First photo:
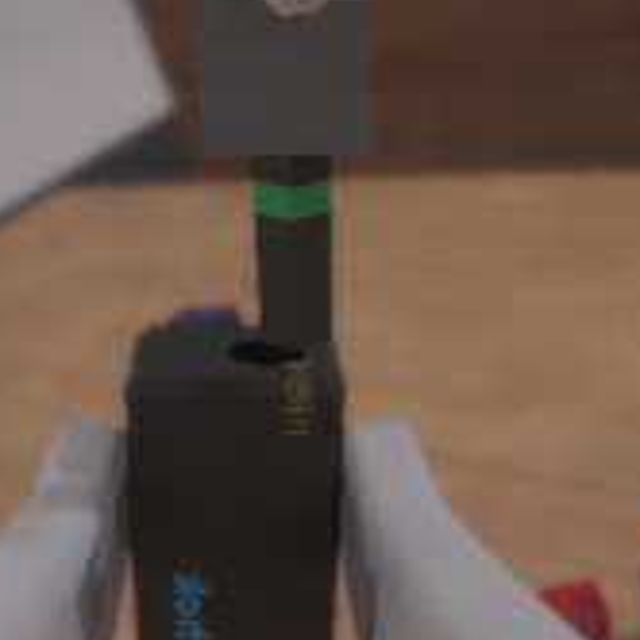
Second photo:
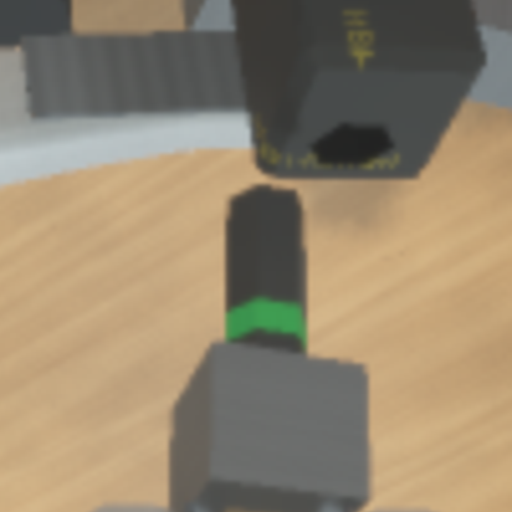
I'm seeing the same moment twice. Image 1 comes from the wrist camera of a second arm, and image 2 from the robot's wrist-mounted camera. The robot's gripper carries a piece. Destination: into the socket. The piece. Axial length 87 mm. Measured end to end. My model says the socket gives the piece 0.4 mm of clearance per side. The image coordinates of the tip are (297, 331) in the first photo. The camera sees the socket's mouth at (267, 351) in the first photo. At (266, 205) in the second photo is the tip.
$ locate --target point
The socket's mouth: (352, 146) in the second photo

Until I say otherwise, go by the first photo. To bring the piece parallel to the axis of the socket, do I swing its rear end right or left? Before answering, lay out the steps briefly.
Tip at (297, 331)
20 mm back along its center line: (290, 109)
If it were straight, that would be at (300, 101)
The difference has a component of 10.5 px left
At about 12.3 px/mm, that's 10.5 / 12.3 = 0.9 mm
Its rear end leans asin(0.9 / 20) = 3° that way, so its tip points right
Answer: Right
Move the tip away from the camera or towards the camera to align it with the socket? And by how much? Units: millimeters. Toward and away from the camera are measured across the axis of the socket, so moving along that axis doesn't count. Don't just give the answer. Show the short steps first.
The first photo: tip at (297, 331), socket at (267, 351)
The second photo: tip at (266, 205), socket at (352, 146)
Let g be the gap along the axis, d the offset away from the first photo's camera, and s the offset to the right in the first photo
s ≈ 2.7 mm
In the first photo it looks 1.8 mm out along the axis: 0.94 g + 0.35 d = 1.8
In the second photo it looks -8.5 mm across the axis (right is positive): 0.91 d - 0.41 s = -8.5
Solving: g = 4.9 mm, d = -8.1 mm
Answer: Away, 8.1 mm
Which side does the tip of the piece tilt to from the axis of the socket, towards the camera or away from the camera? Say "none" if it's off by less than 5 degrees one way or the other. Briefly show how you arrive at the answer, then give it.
If it were straight, the piece would be seen about 70° from end-on
It's seen about 62° from end-on
Its rear end leans 70 - 62 = 8° towards the camera, so its tip points away from the camera
Answer: Away
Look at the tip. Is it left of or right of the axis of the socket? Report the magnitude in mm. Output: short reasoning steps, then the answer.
Tip at (297, 331), socket at (267, 351)
Gap along the axis ≈ 4.9 mm
Pushed straight in, it lands at (296, 384)
Its miss has a component of 29.4 px right
Scale that way ≈ 10.88 px/mm
Offset = 29.4 / 10.88 = 2.7 mm
Answer: Right, 2.7 mm
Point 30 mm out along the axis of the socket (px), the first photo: (269, 31)
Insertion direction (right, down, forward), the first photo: [0.00, 0.96, 0.29]
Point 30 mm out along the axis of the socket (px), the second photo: (409, 453)
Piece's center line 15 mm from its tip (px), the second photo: (266, 352)
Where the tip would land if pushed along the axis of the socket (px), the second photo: (259, 159)
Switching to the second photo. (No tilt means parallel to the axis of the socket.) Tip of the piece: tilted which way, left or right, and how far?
7° to the right
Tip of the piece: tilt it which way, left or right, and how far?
7° to the left
